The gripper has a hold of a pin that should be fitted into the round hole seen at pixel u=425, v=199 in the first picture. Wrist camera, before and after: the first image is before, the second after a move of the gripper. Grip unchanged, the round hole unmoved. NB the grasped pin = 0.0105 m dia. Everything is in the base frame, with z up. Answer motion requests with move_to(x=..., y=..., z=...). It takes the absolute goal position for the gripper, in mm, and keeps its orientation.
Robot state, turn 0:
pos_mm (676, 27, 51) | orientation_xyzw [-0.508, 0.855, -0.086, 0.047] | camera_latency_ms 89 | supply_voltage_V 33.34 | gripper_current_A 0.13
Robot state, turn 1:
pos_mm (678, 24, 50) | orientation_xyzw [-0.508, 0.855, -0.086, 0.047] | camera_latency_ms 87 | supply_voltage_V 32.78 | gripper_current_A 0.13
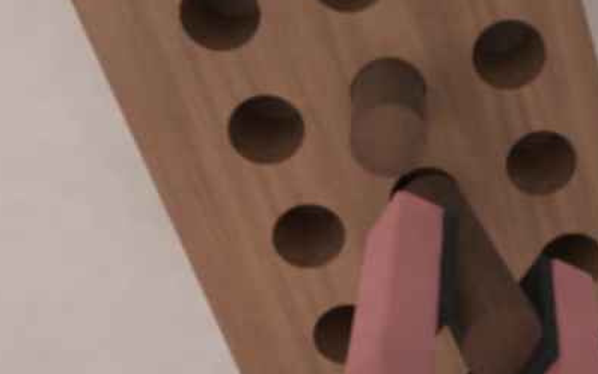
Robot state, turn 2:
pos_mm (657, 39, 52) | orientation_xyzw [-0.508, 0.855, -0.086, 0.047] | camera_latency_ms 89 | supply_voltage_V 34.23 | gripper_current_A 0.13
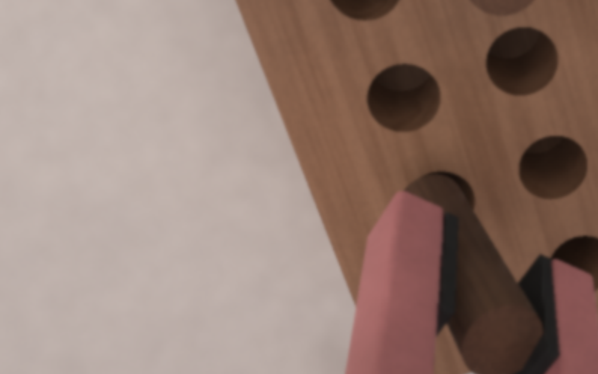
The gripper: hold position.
move_to(x=657, y=39, z=52)
